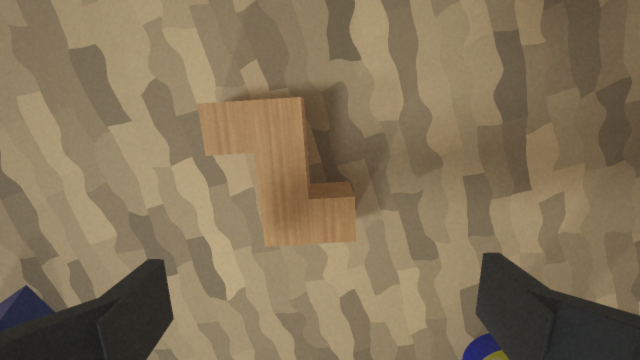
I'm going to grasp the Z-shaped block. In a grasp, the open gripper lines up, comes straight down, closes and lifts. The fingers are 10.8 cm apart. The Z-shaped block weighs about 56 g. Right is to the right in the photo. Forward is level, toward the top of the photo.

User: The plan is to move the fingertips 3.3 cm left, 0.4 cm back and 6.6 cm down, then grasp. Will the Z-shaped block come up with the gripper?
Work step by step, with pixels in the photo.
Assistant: Open fingertips: (168, 225) and (358, 221)
Their height above the table: 1.8 cm
Way in: clear.
The fingers overlap it by 1.2 cm from their tips.
Width at the pads: 5.1 cm
Once gripped, the pads press on it about 5° from head-on.
Weight: about 56 g
Center of mass: (285, 170), 3.3 cm horizontally from the middle of where it's gripped
The pads can hold that.
Answer: Yes.
